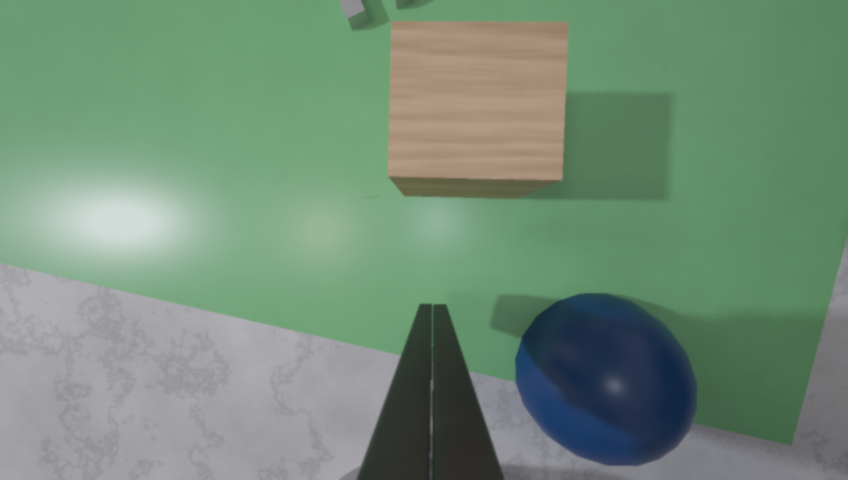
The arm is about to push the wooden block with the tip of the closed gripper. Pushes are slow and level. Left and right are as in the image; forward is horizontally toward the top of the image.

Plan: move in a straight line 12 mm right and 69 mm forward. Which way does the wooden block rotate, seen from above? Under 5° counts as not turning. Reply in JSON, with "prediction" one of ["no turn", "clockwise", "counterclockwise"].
{"prediction": "no turn"}

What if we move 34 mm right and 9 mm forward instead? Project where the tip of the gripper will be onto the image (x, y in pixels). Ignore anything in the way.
[521, 300]

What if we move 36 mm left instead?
[340, 321]

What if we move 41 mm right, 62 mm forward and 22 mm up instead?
[567, 143]

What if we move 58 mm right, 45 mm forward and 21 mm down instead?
[563, 208]
